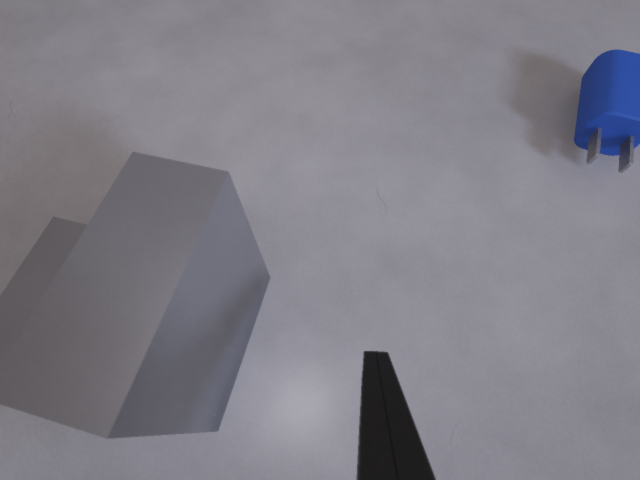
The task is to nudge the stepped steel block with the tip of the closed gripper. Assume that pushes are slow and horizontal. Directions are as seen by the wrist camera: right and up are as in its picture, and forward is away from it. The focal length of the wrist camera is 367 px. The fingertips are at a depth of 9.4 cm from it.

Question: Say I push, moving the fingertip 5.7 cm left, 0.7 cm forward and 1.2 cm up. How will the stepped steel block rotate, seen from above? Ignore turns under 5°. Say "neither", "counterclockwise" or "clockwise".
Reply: neither

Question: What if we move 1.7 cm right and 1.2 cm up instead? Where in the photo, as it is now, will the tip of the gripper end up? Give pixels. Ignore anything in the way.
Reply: (441, 314)

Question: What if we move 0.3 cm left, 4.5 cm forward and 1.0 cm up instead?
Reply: (349, 295)
